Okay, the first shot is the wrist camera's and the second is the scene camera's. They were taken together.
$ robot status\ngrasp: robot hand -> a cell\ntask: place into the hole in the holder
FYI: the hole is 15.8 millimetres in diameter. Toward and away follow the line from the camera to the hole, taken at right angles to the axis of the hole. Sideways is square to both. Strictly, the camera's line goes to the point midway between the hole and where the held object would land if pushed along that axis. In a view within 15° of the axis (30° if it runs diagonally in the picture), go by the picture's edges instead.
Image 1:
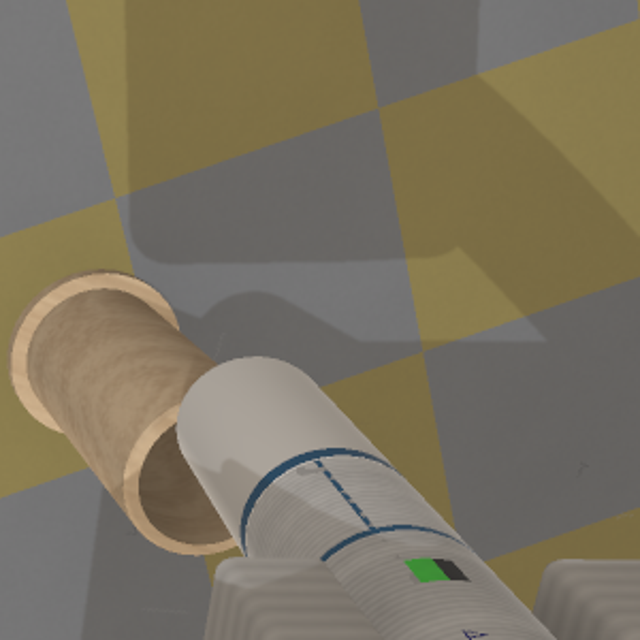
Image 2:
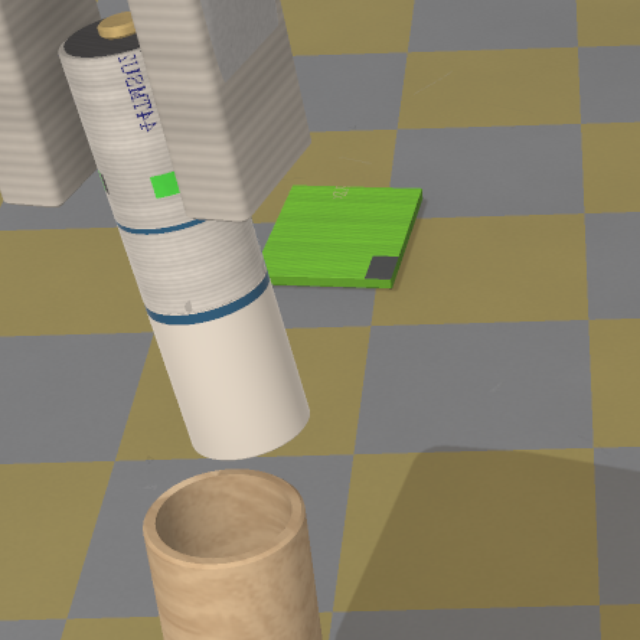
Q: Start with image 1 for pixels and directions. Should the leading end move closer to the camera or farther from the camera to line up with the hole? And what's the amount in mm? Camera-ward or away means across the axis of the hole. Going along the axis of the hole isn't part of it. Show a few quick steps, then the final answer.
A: Image 1: leading end at (250, 422), hole at (211, 477)
Image 2: leading end at (251, 428), hole at (223, 515)
Let g be the gap along the axis, d the offset away from image 1's camera, and s the offset downward in image 1
s ≈ -6.7 mm
In image 1 it looks -1.4 mm out along the axis: 0.64 g + 0.77 d + 0.03 s = -1.4
In image 2 it looks 9.5 mm out along the axis: 0.8 g - 0.58 d - 0.15 s = 9.5
Solving: g = 5.9 mm, d = -6.5 mm
Final answer: farther, 6.5 mm

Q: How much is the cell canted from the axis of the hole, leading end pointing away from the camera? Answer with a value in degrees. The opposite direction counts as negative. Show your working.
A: Leading end at (250, 422)
30 mm back along its center line: (396, 615)
If it were straight, that would be at (465, 618)
The difference has a component of 42.8 px closer to the camera
At about 11.06 px/mm, that's 42.8 / 11.06 = 3.9 mm
Its back end leans asin(3.9 / 30) = 7° that way, so its leading end points farther from the camera
Final answer: 7

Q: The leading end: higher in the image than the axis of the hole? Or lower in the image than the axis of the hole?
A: higher

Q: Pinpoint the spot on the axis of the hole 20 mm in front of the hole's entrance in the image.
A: (323, 596)

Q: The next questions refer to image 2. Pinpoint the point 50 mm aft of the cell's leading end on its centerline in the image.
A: (123, 30)

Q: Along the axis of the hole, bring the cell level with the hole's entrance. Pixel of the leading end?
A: (257, 468)

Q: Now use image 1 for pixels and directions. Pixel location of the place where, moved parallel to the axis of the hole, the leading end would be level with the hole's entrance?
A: (220, 395)
